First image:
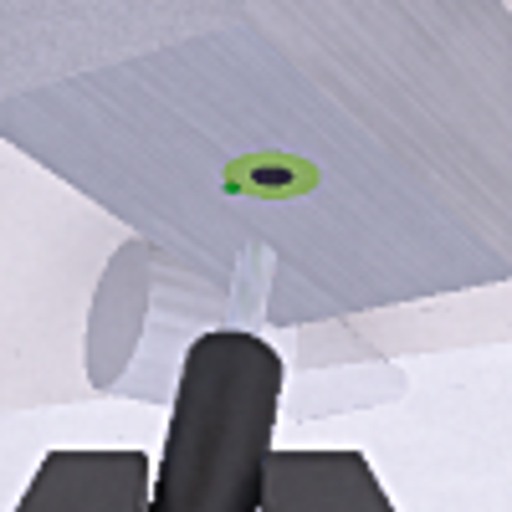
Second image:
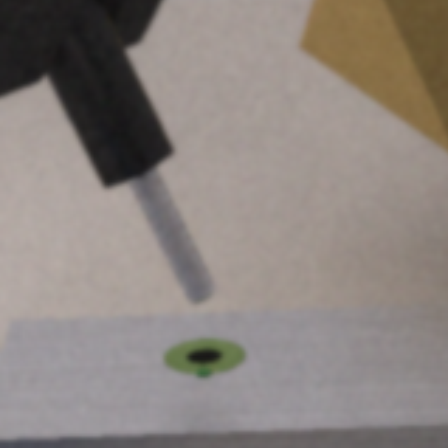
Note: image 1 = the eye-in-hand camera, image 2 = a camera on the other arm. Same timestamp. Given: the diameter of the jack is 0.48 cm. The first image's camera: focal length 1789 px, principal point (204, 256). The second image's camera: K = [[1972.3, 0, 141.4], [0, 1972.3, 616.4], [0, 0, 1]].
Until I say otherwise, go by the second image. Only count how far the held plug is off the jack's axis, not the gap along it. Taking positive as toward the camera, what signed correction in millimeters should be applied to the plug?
-1.6 mm

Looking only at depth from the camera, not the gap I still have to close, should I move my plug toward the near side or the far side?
Toward the far side.
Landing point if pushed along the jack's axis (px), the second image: (207, 361)
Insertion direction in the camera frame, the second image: [0.06, 0.84, 0.55]
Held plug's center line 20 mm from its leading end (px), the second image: (131, 154)
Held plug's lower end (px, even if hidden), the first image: (258, 253)
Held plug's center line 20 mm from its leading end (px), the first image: (231, 381)
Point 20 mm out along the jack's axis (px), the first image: (265, 346)
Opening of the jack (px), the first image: (271, 175)
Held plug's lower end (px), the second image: (204, 298)
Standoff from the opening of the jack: 8.8 mm

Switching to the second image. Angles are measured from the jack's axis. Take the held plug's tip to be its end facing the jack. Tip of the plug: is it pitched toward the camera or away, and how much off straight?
Toward, 10°

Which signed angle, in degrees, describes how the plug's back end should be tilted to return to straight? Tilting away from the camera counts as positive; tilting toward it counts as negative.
-10°

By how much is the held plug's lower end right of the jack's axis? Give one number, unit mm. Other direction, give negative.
0.3
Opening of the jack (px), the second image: (204, 356)
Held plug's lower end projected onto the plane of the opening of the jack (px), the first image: (261, 180)

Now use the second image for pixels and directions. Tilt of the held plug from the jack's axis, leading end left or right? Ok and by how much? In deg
23° right

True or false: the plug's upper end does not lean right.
true
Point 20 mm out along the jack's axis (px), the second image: (197, 208)

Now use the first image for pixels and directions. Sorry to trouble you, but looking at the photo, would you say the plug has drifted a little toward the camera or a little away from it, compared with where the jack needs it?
away
